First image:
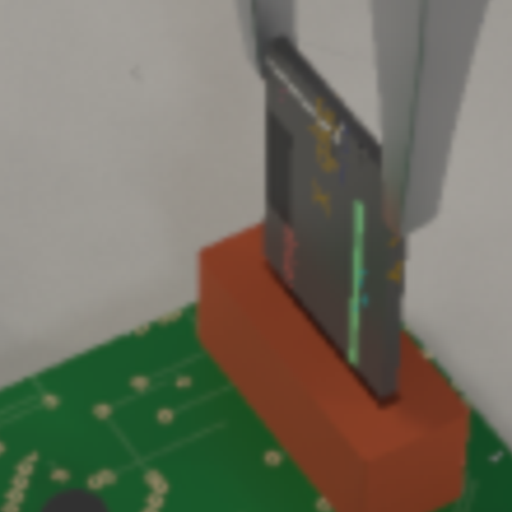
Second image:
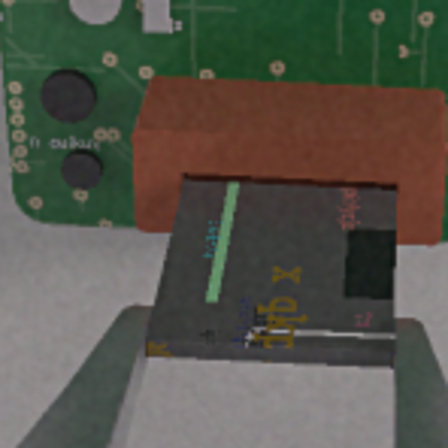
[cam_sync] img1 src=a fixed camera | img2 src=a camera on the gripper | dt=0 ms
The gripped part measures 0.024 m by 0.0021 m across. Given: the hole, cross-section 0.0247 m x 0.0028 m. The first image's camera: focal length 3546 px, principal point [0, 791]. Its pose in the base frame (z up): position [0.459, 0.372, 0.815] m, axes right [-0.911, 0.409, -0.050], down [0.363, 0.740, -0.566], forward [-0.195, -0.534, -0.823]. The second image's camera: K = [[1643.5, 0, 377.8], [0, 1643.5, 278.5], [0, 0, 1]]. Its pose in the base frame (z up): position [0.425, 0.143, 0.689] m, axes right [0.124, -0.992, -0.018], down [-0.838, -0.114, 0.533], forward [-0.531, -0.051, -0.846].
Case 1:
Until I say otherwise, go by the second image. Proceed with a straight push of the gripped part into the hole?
Yes. It's lined up and straight, so slide it straight in.
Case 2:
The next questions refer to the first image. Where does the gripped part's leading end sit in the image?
[329, 322]
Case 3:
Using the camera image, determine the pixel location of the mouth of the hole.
[331, 330]
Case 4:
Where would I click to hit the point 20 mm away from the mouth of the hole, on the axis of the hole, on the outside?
[336, 200]
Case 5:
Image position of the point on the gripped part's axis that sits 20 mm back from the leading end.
[334, 191]
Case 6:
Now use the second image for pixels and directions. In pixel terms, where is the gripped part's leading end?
[290, 192]
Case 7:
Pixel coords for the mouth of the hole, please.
[289, 188]
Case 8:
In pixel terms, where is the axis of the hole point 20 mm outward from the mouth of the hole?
[276, 283]
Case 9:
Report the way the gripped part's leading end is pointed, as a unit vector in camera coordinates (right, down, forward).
[0.02, -0.53, 0.85]
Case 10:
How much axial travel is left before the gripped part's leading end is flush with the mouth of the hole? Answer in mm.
1.1 mm
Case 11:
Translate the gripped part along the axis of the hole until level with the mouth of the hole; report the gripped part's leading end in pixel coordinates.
[291, 188]
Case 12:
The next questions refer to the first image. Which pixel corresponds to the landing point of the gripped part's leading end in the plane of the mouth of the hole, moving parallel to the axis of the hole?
[329, 329]
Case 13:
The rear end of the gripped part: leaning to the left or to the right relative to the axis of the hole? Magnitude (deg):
0°
